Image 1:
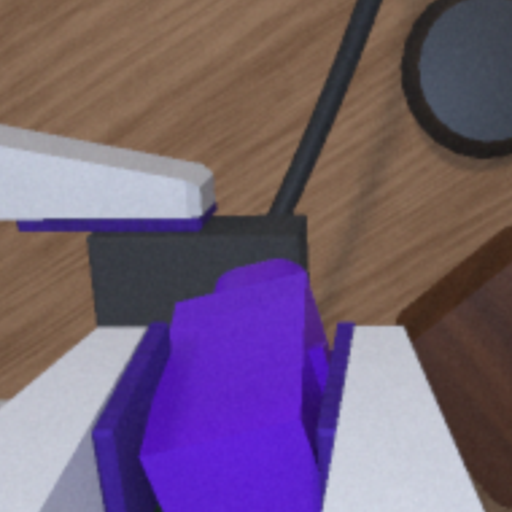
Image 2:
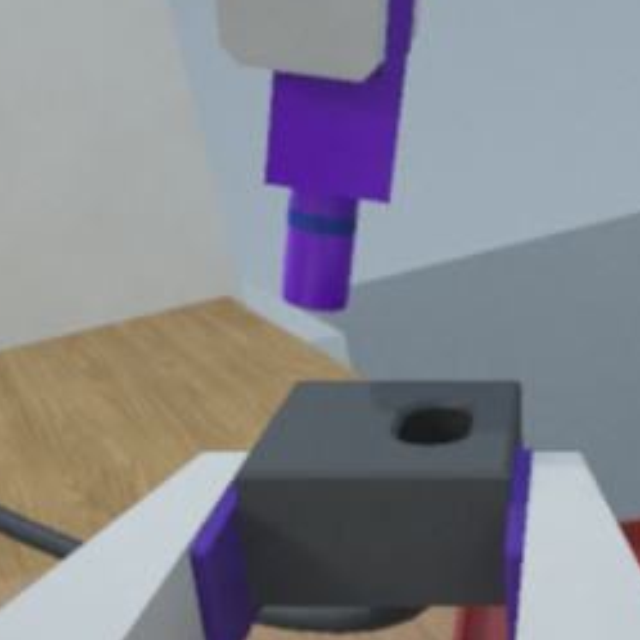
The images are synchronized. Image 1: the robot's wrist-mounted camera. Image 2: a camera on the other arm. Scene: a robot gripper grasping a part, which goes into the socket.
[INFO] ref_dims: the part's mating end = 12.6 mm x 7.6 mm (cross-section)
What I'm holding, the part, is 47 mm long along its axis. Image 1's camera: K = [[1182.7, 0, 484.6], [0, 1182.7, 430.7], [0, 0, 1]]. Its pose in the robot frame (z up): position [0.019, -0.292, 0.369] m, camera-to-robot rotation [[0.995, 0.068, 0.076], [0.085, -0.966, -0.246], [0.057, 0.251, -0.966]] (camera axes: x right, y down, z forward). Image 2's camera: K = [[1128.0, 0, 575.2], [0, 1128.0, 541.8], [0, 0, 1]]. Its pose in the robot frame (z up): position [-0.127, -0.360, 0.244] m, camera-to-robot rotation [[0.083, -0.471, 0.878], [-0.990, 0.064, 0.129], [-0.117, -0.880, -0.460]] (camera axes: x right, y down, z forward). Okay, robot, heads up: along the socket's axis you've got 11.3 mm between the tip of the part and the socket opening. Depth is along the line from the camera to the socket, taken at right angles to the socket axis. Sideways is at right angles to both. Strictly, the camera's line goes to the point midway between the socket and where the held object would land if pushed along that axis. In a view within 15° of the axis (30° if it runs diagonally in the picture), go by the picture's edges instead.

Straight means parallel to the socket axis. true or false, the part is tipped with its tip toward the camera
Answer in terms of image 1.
true

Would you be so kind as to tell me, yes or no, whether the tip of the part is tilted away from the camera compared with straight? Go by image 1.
No

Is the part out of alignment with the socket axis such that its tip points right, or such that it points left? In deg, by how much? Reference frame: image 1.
8° left

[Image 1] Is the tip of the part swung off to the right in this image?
No.

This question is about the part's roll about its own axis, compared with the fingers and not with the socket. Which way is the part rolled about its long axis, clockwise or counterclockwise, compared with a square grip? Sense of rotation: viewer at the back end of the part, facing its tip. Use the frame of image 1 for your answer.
Counterclockwise

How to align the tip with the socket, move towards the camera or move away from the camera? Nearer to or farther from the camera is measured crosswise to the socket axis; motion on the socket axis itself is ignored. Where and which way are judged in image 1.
Away

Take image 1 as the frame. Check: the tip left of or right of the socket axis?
Right

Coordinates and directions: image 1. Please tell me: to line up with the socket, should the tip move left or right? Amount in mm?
2.6 mm left

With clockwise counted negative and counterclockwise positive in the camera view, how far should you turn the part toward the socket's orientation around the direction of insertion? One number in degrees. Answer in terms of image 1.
-13°

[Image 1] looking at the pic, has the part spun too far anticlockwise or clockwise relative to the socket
anticlockwise
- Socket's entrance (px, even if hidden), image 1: [201, 369]
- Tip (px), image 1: [262, 288]
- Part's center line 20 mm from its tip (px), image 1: [255, 361]
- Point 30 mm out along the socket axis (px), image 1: [161, 447]
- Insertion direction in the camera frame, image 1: [-0.06, -0.36, 0.93]
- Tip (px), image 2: [314, 297]
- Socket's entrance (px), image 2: [435, 421]
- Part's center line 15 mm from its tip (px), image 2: [326, 166]
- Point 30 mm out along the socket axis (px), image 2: [418, 144]
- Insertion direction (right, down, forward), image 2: [0.00, 0.89, 0.46]
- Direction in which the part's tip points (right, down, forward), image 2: [-0.19, 0.90, 0.40]
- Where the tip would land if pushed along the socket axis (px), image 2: [323, 388]
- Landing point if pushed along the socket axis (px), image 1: [271, 268]

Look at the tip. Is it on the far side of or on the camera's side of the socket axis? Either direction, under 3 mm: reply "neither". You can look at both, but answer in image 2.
Far side

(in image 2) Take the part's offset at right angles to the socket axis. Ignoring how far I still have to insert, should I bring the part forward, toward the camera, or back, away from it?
I should bring it forward.

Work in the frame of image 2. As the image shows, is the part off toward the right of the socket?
No

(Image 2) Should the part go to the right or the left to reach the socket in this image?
The right
